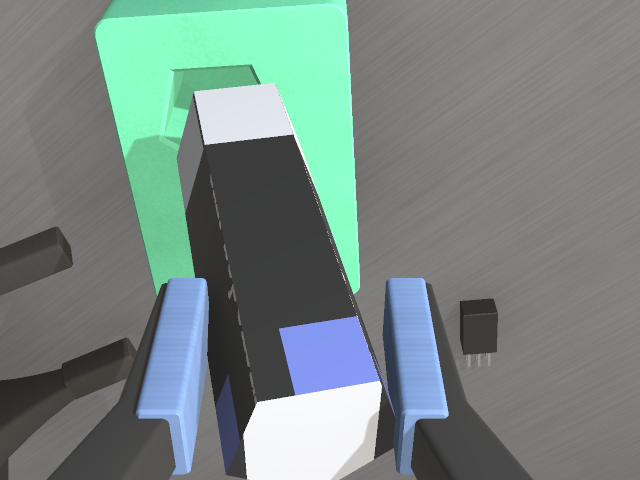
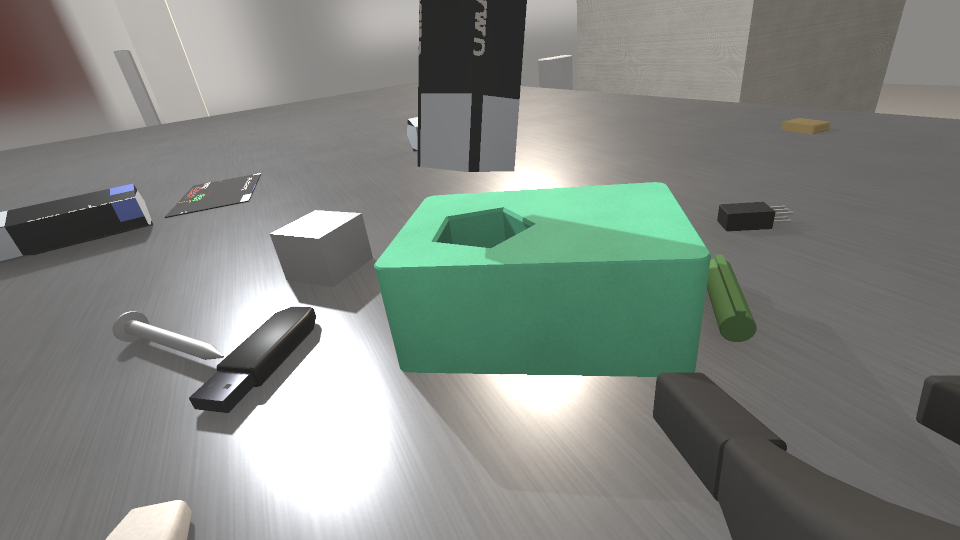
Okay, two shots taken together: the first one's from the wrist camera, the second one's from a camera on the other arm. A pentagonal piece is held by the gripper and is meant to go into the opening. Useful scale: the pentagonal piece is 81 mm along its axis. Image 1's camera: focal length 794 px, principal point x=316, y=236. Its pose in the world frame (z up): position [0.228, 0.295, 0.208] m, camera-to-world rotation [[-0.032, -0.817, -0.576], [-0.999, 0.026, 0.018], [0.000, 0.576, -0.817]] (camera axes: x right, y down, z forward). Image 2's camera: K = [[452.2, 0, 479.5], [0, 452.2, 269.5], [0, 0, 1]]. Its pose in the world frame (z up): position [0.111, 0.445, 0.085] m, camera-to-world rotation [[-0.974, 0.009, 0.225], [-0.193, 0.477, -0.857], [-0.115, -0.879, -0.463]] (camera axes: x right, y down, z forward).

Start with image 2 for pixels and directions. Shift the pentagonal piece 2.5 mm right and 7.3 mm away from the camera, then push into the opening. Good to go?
No. That move goes the wrong way. Swing the pentagonal piece's back end 10° left and 10° towards the camera, pivoting on its tip. Turn it 4° counterclockwise, as seen from its back end. Move the pentagonal piece 2.5 mm right and 7.3 mm towards the camera. Then push it straight in.
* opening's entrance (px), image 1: x=218, y=118
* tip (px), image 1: x=237, y=133
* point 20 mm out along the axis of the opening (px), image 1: x=209, y=159
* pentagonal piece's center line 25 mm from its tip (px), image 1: x=256, y=203
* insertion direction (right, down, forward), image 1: [0.00, -0.58, 0.82]
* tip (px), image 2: x=465, y=167
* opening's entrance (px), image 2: x=481, y=226
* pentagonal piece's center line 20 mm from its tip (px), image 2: x=468, y=96
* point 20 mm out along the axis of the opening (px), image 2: x=473, y=160
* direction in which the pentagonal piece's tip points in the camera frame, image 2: [-0.05, 0.95, 0.29]
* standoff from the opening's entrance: 16.4 mm
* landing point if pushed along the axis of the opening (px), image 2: x=472, y=218
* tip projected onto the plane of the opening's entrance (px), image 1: x=243, y=101
